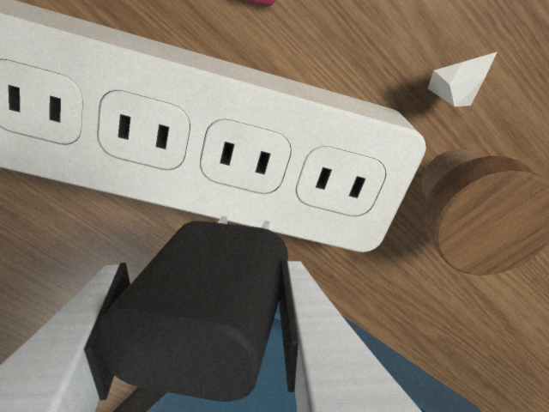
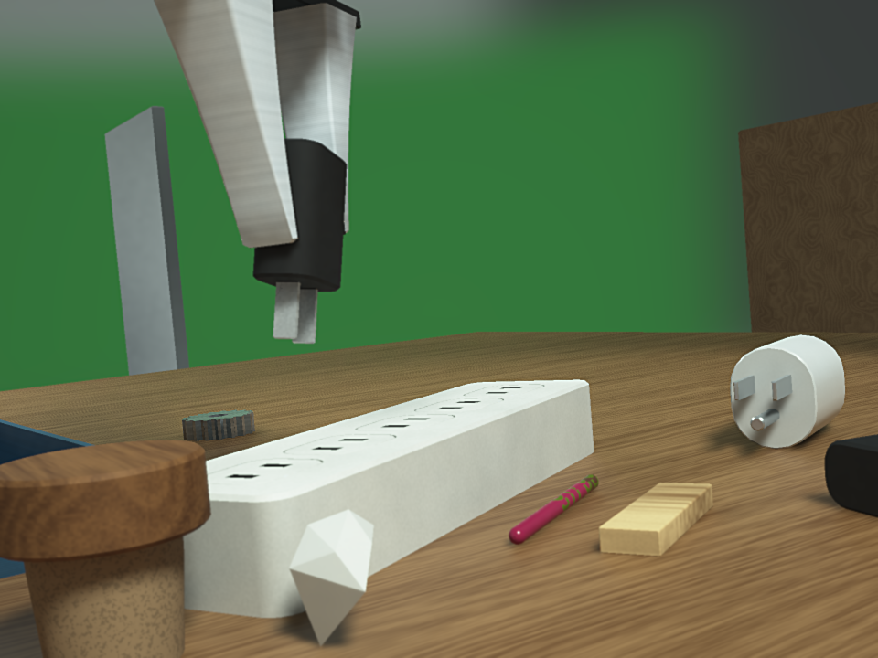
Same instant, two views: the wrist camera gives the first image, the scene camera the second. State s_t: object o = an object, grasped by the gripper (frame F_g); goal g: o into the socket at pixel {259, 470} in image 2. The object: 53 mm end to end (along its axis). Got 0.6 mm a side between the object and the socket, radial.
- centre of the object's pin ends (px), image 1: (245, 227)
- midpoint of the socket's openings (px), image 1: (340, 183)
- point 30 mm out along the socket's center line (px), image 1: (355, 227)
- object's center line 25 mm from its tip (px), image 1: (220, 274)
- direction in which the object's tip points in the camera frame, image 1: [0.18, -0.40, 0.90]
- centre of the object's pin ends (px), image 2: (294, 341)
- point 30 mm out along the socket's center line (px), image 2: (247, 348)
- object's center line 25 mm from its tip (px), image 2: (299, 250)
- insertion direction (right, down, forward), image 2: [0.08, 1.00, 0.05]
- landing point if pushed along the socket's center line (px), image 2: (304, 446)
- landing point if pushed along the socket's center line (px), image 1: (251, 184)
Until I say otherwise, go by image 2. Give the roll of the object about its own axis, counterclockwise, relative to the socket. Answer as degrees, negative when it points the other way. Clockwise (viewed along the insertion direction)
14
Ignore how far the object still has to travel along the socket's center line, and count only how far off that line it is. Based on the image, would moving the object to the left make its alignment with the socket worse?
No
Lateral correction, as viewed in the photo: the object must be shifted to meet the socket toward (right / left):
Left
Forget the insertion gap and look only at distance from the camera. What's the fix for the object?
Move it toward the camera.
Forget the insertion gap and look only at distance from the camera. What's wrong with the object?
Too far from the camera.
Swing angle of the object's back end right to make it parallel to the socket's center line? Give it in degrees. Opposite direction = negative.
-9
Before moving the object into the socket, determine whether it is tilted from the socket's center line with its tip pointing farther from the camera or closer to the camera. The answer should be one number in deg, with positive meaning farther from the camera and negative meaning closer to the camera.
-8
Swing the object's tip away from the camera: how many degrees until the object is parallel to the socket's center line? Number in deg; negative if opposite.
8
